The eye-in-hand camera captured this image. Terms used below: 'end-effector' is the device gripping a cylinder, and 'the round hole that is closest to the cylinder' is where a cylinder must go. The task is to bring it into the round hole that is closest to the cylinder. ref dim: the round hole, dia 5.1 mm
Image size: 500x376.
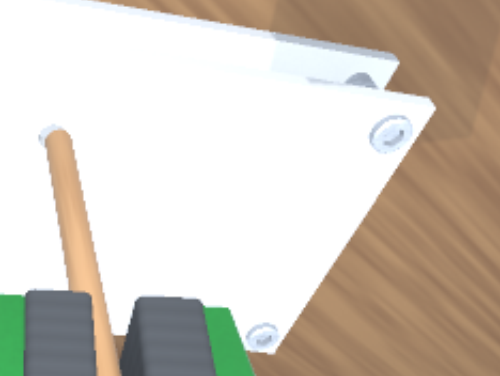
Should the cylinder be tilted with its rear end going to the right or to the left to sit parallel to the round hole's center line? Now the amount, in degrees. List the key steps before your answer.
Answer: Tip at (58, 140)
30 mm back along its center line: (80, 260)
If it were straight, that would be at (79, 261)
The difference has a component of 1.3 px to the right
At about 7.56 px/mm, that's 1.3 / 7.56 = 0.2 mm
Its rear end leans asin(0.2 / 30) = 0° that way
Answer: 0 deg

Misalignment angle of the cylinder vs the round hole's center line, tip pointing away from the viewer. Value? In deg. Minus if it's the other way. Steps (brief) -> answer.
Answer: If it were straight, the cylinder would be seen about 32° from end-on
It's seen about 32° from end-on
Its rear end leans 32 - 32 = 0°
Answer: 0

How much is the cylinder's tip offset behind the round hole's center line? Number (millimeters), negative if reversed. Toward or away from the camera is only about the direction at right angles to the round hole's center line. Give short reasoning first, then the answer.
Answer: Tip at (58, 140), round hole at (52, 137)
Gap along the axis ≈ 12.6 mm
Pushed straight in, it lands at (51, 100)
Its miss has a component of 36.4 px toward the viewer
Scale that way ≈ 5.19 px/mm
Offset = 36.4 / 5.19 = 7.0 mm
Answer: -7.0
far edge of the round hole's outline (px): (54, 149)
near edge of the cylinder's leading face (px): (56, 130)
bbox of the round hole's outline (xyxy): [38, 124, 67, 149]
